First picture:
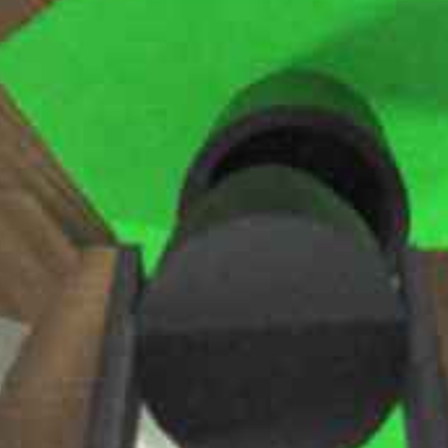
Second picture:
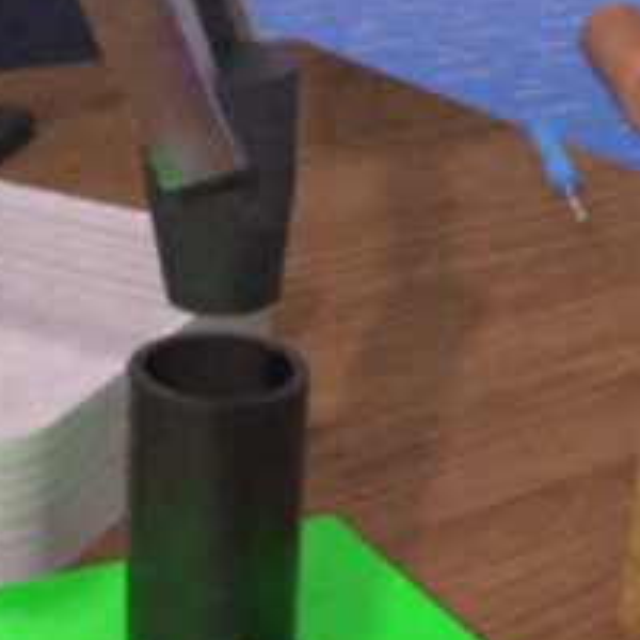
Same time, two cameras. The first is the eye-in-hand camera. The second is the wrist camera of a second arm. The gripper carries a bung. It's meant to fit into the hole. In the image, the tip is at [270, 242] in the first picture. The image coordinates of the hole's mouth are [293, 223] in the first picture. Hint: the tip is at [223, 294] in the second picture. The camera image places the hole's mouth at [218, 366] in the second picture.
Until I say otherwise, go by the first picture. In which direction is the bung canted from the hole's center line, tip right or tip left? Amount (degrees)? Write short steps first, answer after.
Tip at [270, 242]
30 mm back along its center line: [270, 324]
If it were straight, that would be at [261, 306]
The difference has a component of 9.8 px right
At about 10.65 px/mm, that's 9.8 / 10.65 = 0.9 mm
Its rear end leans asin(0.9 / 30) = 2° that way, so its tip points left
Answer: left, 2°
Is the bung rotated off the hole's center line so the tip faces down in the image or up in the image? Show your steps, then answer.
Tip at [270, 242]
30 mm back along its center line: [270, 324]
If it were straight, that would be at [261, 306]
The difference has a component of 18.6 px down in the image
At about 10.38 px/mm, that's 18.6 / 10.38 = 1.8 mm
Its rear end leans asin(1.8 / 30) = 3° that way, so its tip points up in the image
Answer: up
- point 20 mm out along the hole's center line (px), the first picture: [290, 257]
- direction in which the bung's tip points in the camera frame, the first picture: [0.00, -0.31, 0.95]
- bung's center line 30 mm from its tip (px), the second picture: [218, 111]
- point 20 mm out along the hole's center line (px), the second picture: [223, 248]
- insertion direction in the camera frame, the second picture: [-0.06, 0.98, 0.17]
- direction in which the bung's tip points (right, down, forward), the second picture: [0.00, 0.98, 0.20]
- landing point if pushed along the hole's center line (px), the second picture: [220, 360]
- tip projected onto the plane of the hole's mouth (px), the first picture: [273, 223]
